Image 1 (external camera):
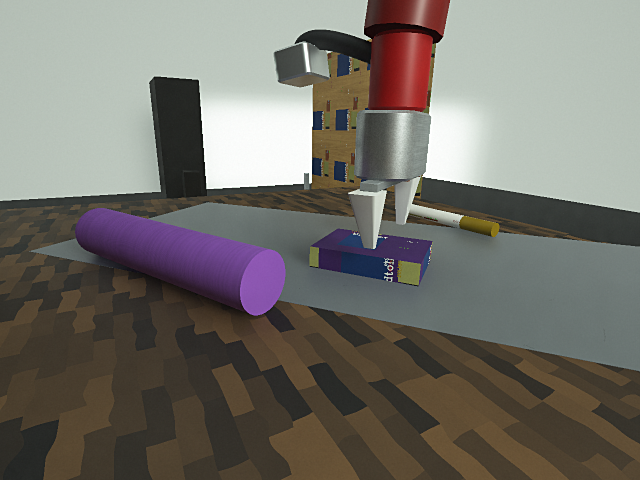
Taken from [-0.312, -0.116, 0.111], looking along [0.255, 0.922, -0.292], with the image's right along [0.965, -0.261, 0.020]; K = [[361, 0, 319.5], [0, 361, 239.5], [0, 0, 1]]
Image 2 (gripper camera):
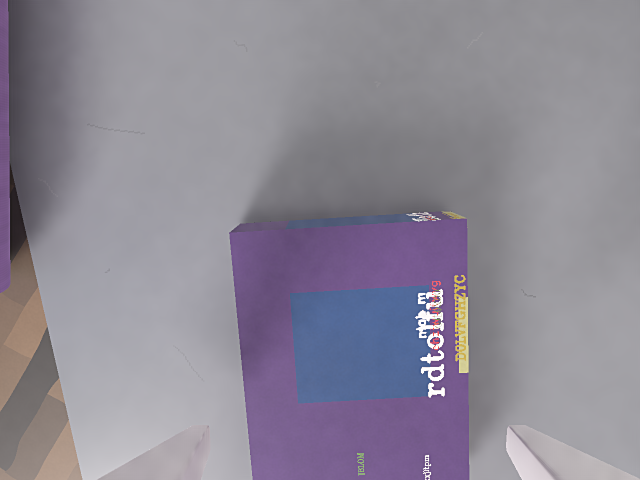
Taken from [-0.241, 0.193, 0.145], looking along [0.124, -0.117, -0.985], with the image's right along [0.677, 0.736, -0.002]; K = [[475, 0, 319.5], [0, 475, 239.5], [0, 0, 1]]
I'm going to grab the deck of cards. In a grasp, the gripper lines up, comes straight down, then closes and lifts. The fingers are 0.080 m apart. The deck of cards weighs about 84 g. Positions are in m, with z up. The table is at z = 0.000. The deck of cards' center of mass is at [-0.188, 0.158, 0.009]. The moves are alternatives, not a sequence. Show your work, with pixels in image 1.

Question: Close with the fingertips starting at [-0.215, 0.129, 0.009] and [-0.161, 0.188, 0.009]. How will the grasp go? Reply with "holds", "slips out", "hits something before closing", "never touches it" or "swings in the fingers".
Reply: Open fingertips: [354, 267] and [386, 241]
Their height above the table: 0.009 m
Way in: clear.
The fingers overlap it by 0.009 m from their tips.
Width at the pads: 0.064 m
Once gripped, the pads press on it head-on.
Weight: about 84 g
Center of mass: [372, 253], 0.001 m horizontally from the middle of where it's gripped
The pads can hold that.
Answer: holds

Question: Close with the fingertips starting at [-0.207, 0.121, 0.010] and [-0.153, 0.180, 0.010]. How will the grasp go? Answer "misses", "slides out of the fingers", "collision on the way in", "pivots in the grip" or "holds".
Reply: Open fingertips: [369, 269] and [398, 242]
Their height above the table: 0.010 m
Way in: clear.
The fingers overlap it by 0.008 m from their tips.
Width at the pads: 0.064 m
Once gripped, the pads press on it head-on.
Weight: about 84 g
Center of mass: [372, 253], 0.011 m horizontally from the middle of where it's gripped
The pads can hold that.
Answer: holds

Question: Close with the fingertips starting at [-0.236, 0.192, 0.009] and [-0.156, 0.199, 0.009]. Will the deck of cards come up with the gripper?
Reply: Open fingertips: [309, 245] and [385, 238]
Their height above the table: 0.009 m
Way in: clear.
The fingers overlap it by 0.009 m from their tips.
They meet a corner or a slope.
That's too steep for friction to hold.
Answer: No

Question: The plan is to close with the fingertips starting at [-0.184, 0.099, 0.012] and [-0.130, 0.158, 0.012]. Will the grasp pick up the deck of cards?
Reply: Open fingertips: [410, 275] and [431, 246]
Their height above the table: 0.012 m
Way in: clear.
The fingers overlap it by 0.006 m from their tips.
Width at the pads: 0.064 m
Once gripped, the pads press on it head-on.
Weight: about 84 g
Center of mass: [372, 253], 0.043 m horizontally from the middle of where it's gripped
The pads can hold that.
Answer: Yes
